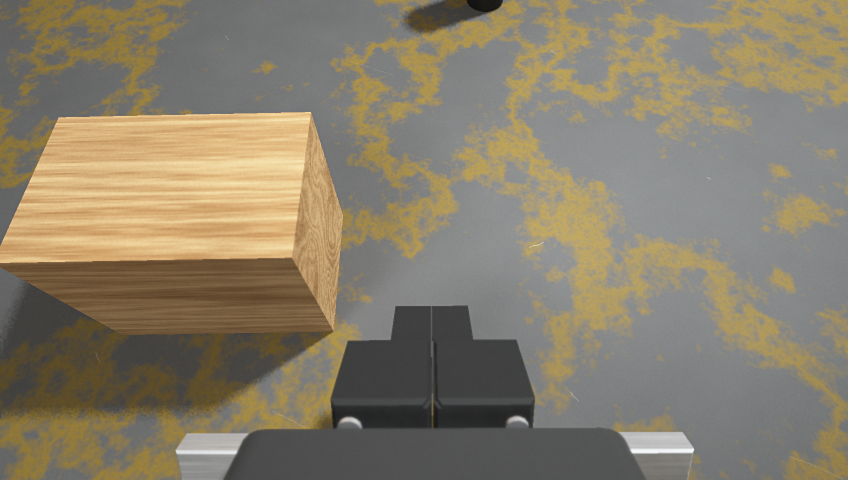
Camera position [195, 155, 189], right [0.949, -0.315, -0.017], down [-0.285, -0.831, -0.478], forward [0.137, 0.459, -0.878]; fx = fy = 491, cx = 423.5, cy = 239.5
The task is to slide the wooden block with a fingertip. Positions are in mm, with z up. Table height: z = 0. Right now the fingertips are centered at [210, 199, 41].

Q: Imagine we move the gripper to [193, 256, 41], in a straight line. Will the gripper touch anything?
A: Yes.

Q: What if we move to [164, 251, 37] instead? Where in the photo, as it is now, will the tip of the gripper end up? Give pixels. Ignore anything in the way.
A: [262, 242]

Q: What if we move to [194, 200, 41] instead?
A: [382, 349]
